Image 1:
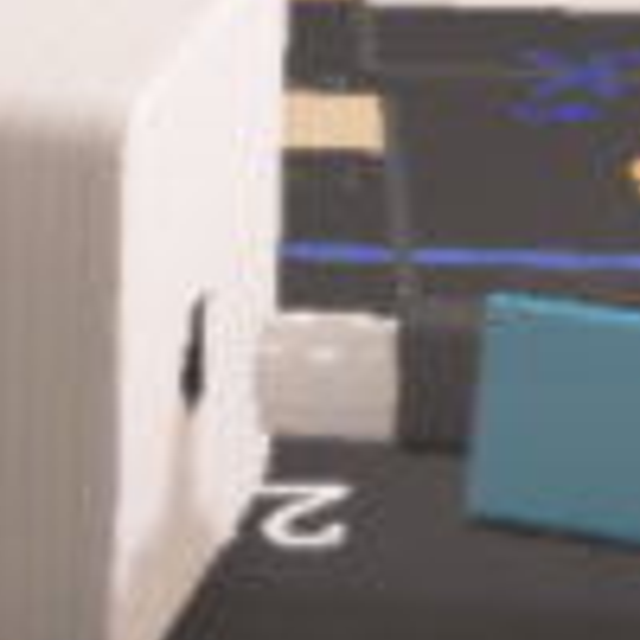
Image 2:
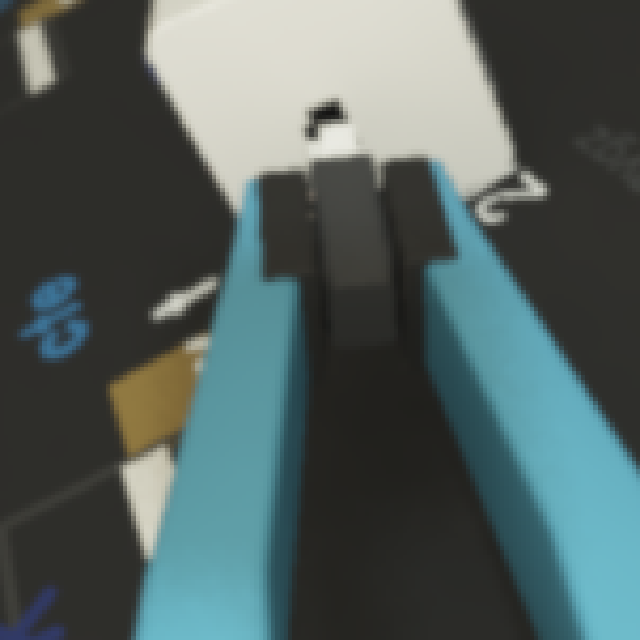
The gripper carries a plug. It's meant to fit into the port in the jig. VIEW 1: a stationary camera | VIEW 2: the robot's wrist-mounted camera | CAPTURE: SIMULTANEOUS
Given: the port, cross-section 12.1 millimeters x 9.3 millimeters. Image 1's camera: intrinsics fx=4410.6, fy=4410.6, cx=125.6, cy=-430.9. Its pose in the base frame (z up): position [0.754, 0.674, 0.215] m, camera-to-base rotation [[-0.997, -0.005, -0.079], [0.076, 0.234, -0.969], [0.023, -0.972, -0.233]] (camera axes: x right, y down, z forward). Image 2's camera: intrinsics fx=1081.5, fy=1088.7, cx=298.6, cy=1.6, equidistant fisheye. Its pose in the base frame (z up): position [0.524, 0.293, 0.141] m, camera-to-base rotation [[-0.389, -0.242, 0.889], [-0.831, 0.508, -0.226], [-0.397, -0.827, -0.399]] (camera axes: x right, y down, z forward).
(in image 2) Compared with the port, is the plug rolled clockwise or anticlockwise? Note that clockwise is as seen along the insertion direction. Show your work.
Across its tip, its midline runs from [315, 152] to [359, 147]
Matched to the port, that would run from [317, 158] to [357, 141]
So it's rolled about 19° clockwise
=> clockwise
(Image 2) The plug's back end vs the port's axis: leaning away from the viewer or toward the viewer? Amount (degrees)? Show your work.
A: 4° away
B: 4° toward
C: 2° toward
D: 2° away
If it were straight, the plug would be seen about 32° from end-on
It's seen about 28° from end-on
Its back end leans 32 - 28 = 4° toward the viewer, so its tip points away from the viewer
=> B
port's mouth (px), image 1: [196, 354]
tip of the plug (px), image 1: [263, 371]
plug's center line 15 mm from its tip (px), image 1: [405, 380]
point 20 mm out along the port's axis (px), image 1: [383, 381]
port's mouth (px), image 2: [332, 127]
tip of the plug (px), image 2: [337, 149]
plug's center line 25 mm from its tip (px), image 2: [347, 214]
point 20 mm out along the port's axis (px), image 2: [342, 182]
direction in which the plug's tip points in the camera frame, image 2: [-0.04, -0.34, 0.94]
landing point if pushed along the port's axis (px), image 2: [334, 130]
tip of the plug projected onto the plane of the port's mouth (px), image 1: [195, 361]
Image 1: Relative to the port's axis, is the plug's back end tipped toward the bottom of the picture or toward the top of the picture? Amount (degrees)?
5° up
